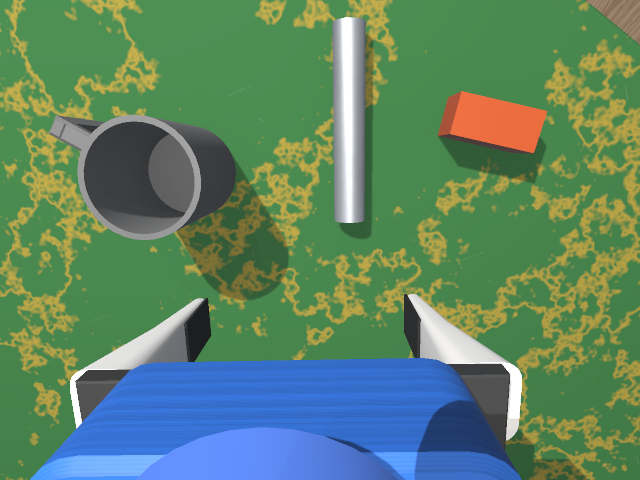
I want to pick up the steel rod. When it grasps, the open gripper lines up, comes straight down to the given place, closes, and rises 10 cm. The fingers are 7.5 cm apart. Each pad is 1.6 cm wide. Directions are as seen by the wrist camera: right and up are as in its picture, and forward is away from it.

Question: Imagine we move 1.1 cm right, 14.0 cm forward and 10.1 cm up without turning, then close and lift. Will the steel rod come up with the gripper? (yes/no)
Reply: yes

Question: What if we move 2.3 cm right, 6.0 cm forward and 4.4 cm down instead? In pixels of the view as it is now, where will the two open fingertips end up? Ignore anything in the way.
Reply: [283, 378] and [424, 376]

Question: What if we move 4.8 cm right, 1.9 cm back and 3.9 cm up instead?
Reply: [334, 214] and [556, 208]
